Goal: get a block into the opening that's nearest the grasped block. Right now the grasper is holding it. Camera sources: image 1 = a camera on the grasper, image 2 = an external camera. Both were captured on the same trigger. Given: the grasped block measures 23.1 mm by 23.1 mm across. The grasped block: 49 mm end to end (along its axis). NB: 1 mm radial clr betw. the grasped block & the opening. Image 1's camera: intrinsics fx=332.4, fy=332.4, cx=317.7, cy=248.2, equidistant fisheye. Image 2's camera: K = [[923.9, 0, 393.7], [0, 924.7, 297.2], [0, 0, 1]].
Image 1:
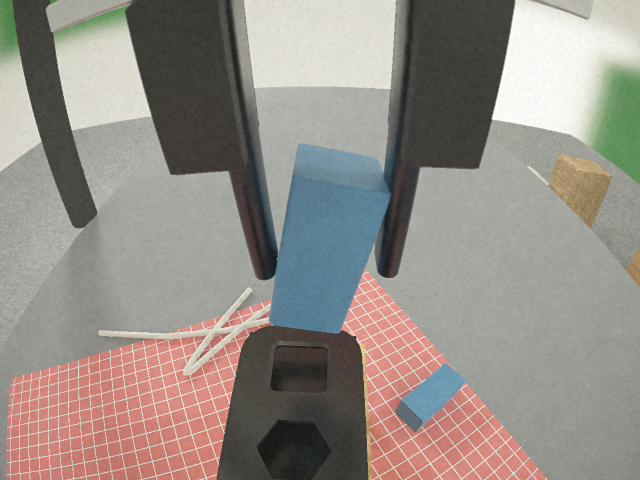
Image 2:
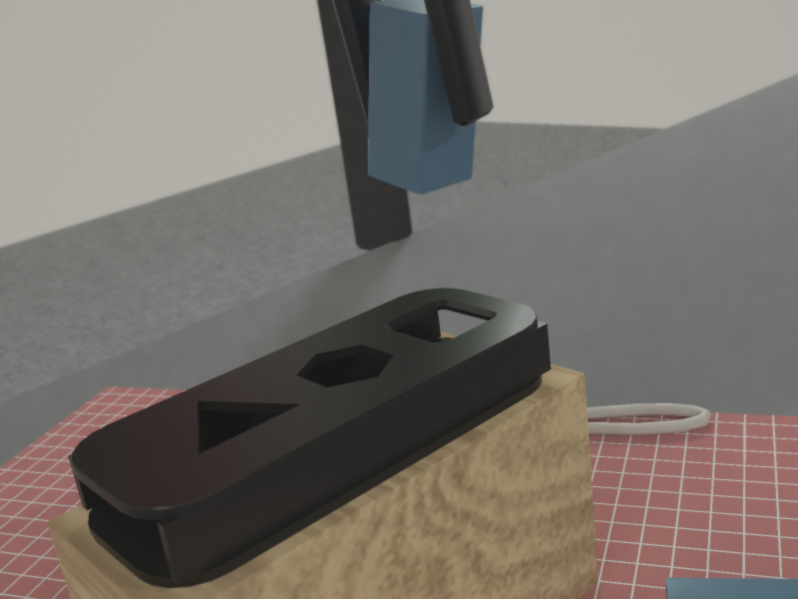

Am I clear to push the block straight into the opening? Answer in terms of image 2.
Not yet. Swing the block's top 9° left and 7° away from the camera, pivoting on its tip. Move the block 0.1 cm right and 0.6 cm away from the camera. Then guide it straight in.

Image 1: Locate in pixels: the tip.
(306, 303)

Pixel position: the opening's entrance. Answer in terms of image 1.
(299, 366)

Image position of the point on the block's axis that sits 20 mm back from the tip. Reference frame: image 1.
(317, 256)

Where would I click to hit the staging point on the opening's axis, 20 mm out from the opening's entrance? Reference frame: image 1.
(298, 341)

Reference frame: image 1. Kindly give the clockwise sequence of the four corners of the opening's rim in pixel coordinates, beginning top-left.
(275, 343), (327, 345), (327, 391), (269, 389)

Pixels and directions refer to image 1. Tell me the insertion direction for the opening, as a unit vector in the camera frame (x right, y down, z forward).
[-0.01, 0.78, 0.62]

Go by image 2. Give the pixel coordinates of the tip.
(420, 176)

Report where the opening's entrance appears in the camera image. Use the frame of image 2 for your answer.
(440, 319)

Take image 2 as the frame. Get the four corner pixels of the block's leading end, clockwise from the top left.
(365, 174), (420, 158), (474, 177), (419, 195)

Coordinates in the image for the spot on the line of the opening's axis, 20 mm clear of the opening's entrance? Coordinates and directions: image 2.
(433, 261)

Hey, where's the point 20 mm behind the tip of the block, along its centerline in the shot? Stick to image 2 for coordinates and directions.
(422, 109)

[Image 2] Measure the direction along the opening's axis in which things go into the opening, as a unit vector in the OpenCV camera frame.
[0.13, 0.93, 0.34]

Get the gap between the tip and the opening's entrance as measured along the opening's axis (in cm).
4.9

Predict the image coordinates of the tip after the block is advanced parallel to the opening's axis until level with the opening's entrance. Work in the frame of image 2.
(438, 327)

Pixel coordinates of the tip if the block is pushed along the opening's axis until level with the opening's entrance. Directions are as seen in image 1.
(308, 375)
